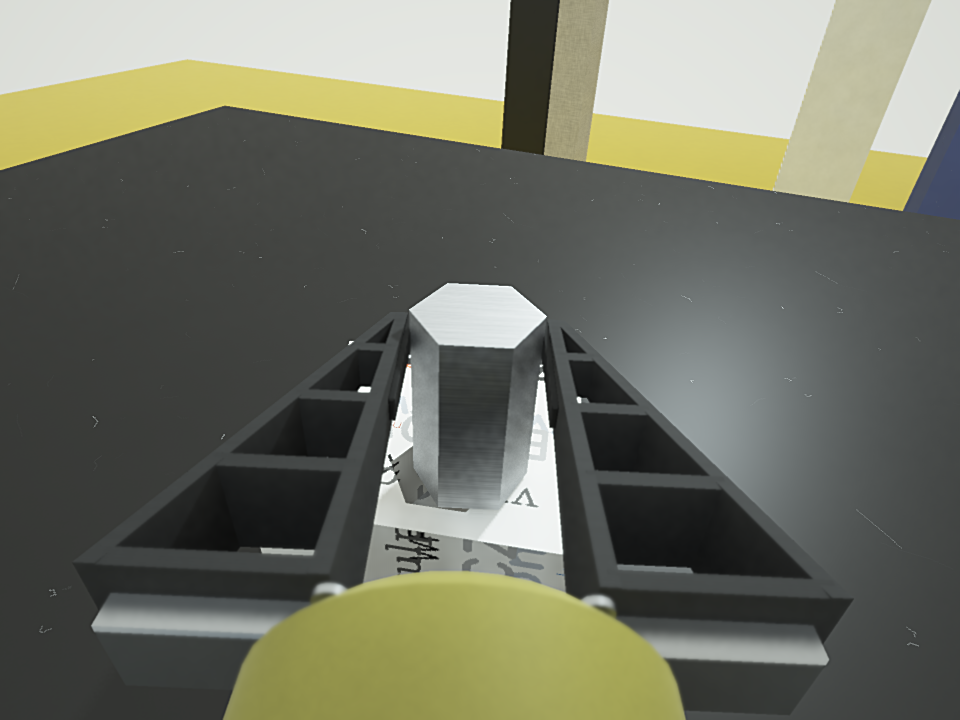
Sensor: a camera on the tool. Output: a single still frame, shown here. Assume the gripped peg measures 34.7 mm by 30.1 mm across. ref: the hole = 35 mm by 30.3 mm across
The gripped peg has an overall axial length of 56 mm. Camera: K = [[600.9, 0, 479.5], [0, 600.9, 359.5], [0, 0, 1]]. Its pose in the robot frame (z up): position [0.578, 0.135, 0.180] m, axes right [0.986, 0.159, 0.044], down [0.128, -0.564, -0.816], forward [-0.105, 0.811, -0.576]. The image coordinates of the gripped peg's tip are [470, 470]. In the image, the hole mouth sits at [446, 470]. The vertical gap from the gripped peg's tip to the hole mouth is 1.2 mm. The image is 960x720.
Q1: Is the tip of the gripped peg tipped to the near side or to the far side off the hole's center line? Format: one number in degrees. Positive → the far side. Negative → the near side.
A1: 0
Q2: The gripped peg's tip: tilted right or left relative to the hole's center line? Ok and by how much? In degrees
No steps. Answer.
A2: 0 degrees
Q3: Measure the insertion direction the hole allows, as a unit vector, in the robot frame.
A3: [0.00, 0.00, -1.00]
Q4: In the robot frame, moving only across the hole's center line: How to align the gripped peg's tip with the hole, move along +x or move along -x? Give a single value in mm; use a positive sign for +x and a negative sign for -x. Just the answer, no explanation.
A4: -7.4
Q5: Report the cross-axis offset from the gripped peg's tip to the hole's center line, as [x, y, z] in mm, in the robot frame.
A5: [-7.4, -0.3, 0.0]
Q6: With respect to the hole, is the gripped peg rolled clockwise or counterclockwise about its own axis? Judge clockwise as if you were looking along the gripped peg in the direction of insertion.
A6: Counterclockwise
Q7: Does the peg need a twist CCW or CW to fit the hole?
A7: It needs an 8° twist CW.
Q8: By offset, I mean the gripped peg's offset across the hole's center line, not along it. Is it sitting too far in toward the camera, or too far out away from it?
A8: Too far in toward the camera
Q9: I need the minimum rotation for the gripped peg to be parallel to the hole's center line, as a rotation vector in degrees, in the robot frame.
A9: [0, 0, 0]
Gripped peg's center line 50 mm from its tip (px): [477, 331]
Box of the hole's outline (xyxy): [392, 434, 499, 511]
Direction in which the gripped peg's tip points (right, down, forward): [-0.04, 0.82, 0.58]
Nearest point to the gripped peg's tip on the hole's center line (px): [446, 467]
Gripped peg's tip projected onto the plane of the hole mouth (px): [470, 472]
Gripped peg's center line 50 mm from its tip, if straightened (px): [477, 331]
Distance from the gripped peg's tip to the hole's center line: 7.4 mm
